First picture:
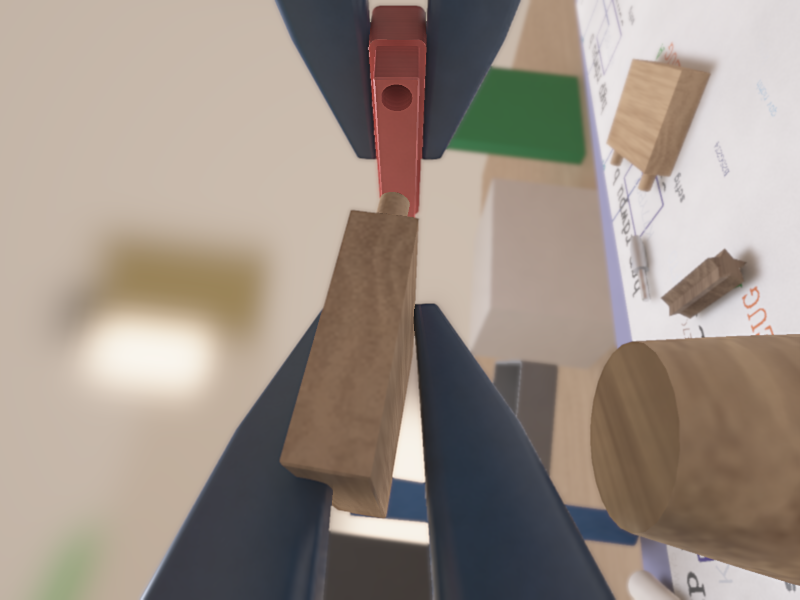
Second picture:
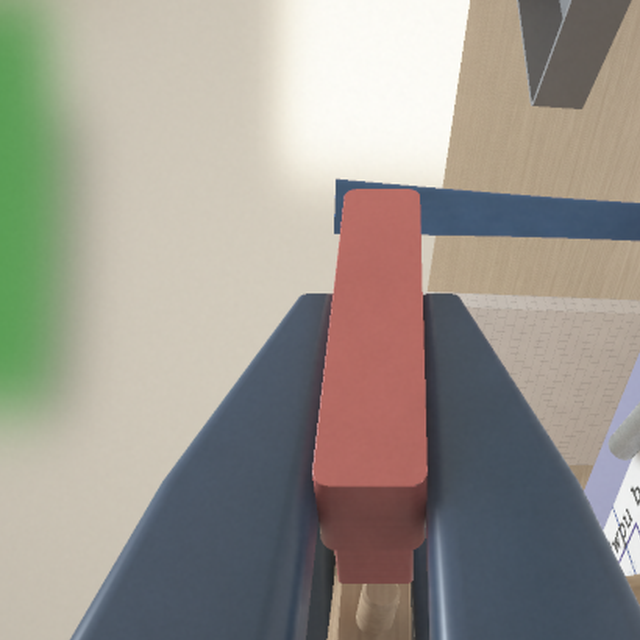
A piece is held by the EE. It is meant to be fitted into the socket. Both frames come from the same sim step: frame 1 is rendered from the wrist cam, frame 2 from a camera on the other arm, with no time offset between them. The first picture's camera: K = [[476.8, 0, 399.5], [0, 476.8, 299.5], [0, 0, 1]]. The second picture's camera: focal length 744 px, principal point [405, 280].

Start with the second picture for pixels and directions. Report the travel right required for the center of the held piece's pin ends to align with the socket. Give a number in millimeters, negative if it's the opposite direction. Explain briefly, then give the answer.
Leading end at [384, 469], socket at [380, 415]
Gap along the axis ≈ 23.5 mm
Pushed straight in, it lands at [382, 384]
Its miss has a component of 2.2 px right
Scale that way ≈ 6.04 px/mm
Offset = 2.2 / 6.04 = 0.4 mm
=> -0.4
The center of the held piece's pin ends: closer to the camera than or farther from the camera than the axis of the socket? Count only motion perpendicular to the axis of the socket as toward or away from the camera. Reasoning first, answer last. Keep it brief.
The second picture: leading end at [384, 469], socket at [380, 415]
The first picture: leading end at [396, 263], socket at [398, 174]
Let g be the gap along the axis, d the offset away from the second picture's camera, and s the offset to the right in the second picture
s ≈ 0.4 mm
In the second picture it looks 10.1 mm out along the axis: 0.65 g - 0.76 d = 10.1
In the first picture it looks 21.8 mm out along the axis: 0.73 g + 0.68 d + 0.01 s = 21.8
Solving: g = 23.5 mm, d = 6.8 mm
=> farther
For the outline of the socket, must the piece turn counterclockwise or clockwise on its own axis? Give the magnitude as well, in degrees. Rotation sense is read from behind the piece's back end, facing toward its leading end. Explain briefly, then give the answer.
Across its leading end, its midline runs from [368, 468] to [400, 471]
Matched to the socket, that would run from [368, 468] to [400, 471]
So it's rolled about 0°
=> 0°
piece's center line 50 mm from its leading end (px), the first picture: [354, 466]
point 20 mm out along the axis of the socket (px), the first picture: [396, 236]
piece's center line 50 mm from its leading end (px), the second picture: [356, 602]
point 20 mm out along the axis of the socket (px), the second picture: [383, 489]
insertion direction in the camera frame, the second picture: [0.00, -0.77, -0.64]
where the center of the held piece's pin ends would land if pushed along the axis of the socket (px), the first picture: [398, 192]
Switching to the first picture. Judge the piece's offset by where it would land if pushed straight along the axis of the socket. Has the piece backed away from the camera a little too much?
Yes
